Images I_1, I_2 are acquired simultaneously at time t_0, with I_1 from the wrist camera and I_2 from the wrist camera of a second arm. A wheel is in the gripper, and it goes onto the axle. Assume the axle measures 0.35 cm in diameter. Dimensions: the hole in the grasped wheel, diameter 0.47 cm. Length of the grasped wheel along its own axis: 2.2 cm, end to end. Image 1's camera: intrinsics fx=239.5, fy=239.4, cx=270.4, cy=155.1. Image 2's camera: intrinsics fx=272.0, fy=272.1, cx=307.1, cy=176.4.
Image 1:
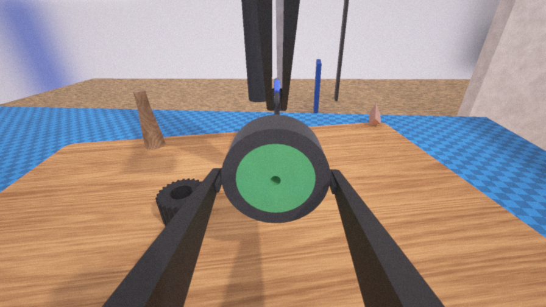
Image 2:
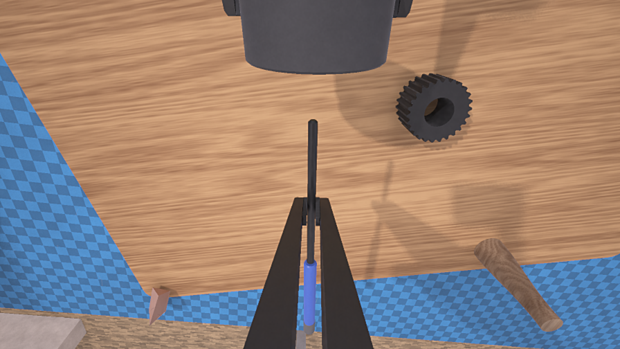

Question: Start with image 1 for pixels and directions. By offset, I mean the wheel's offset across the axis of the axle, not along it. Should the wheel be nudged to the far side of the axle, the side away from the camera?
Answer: No
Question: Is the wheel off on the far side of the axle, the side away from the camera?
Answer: Yes
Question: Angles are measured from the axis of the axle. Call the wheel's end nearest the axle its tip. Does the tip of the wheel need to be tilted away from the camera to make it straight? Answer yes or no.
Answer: no
